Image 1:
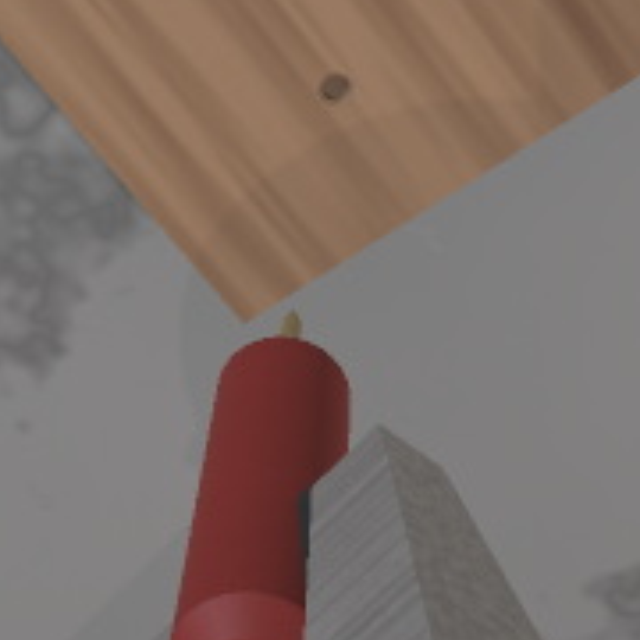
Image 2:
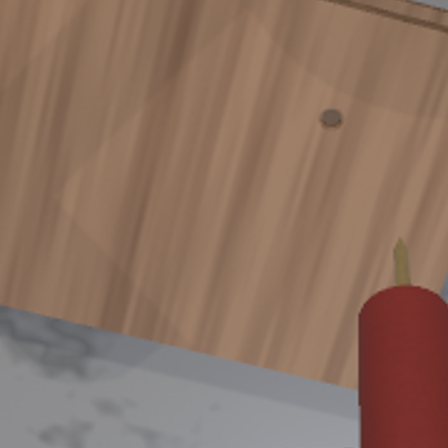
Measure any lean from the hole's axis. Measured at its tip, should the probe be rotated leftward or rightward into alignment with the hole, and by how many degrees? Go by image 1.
Leftward, 6°
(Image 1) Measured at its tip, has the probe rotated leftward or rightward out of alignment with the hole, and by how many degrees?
Rightward, 6°
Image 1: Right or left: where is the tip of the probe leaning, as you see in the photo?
right
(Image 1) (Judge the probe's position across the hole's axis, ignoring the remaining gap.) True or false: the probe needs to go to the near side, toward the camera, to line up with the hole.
True
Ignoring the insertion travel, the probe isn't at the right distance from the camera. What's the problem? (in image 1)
It's too far from the camera.
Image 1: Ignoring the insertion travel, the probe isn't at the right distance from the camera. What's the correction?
Bring it closer to the camera.
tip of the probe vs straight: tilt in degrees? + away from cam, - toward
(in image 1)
+6°
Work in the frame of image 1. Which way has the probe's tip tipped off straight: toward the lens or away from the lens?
Away from the lens, by 6°.
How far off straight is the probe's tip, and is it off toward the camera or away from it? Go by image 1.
6°, away from the camera
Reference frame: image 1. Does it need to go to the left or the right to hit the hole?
right
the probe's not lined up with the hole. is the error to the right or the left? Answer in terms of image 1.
to the left
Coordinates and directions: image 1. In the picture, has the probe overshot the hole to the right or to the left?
It has overshot to the left.
